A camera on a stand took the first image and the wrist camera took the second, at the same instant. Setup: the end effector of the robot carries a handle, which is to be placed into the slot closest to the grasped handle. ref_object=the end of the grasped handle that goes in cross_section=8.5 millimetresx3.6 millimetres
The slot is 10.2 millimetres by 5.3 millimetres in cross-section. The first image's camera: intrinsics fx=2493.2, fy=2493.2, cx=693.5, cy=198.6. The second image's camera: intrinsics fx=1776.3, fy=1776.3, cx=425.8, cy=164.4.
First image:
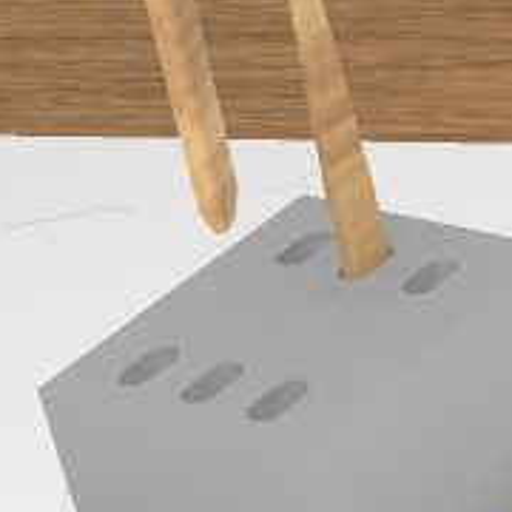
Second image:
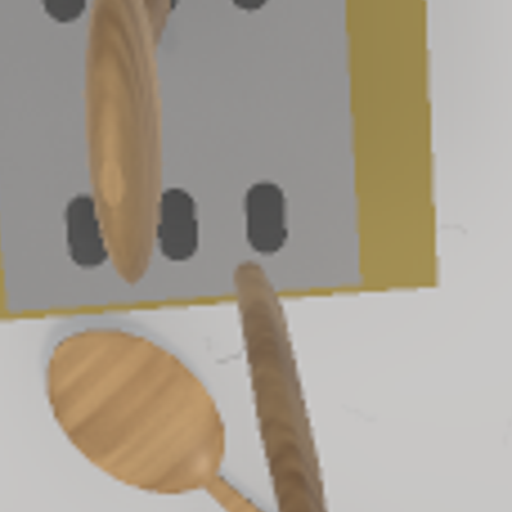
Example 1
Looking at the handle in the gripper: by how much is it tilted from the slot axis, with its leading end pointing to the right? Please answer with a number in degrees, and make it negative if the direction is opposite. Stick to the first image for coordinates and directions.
-1

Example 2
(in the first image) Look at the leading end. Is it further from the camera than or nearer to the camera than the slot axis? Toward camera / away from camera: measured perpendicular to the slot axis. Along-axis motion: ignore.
Further

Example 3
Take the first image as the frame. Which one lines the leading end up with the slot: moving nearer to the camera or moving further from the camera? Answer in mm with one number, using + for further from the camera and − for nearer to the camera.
-1.6

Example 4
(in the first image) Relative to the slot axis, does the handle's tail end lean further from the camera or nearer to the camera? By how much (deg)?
3° nearer

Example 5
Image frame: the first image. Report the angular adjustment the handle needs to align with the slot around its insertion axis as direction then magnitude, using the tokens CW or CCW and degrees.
CW 23

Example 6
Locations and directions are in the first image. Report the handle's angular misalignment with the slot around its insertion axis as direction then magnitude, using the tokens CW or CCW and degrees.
CCW 23

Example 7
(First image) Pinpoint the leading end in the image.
x=224, y=223

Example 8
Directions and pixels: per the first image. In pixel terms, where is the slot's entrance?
x=277, y=400

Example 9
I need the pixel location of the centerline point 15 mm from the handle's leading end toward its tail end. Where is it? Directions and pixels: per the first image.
x=200, y=123

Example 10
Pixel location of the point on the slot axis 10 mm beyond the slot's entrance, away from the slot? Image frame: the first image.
x=261, y=337

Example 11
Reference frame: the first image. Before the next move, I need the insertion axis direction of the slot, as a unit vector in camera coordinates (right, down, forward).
[0.14, 0.87, 0.48]

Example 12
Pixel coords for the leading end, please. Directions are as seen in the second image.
x=256, y=281

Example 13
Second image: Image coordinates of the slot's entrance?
x=265, y=218

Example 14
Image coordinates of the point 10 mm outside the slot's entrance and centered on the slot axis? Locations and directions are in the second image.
x=267, y=240

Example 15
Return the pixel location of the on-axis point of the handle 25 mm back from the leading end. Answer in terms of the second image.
x=272, y=360

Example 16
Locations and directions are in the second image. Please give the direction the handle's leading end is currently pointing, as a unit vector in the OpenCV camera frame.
[-0.16, -0.28, 0.95]

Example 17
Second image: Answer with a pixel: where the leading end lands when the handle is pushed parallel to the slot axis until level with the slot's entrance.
x=252, y=216

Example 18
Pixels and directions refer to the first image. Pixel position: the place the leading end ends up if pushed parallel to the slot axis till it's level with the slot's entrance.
x=269, y=395

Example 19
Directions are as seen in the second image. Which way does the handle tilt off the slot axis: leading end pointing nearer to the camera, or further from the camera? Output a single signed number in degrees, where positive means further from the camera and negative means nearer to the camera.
-1

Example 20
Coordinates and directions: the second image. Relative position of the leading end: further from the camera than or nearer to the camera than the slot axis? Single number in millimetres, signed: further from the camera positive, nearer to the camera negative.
-0.4
